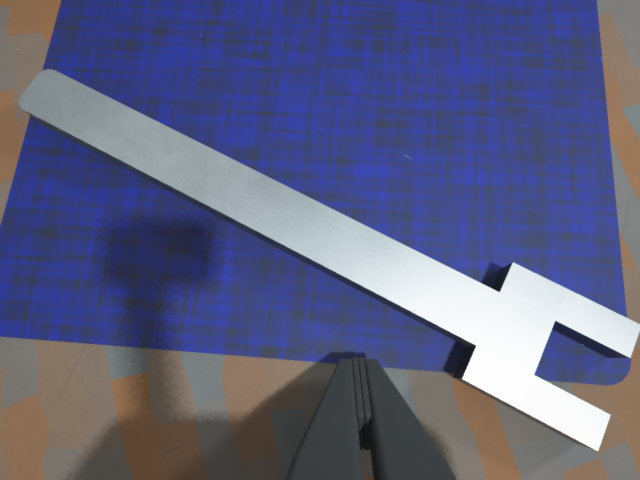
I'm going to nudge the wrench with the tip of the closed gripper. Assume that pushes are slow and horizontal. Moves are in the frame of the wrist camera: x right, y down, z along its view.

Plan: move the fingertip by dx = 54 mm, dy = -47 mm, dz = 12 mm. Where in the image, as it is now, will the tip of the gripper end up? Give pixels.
[497, 238]

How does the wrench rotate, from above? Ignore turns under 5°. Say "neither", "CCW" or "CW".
CCW
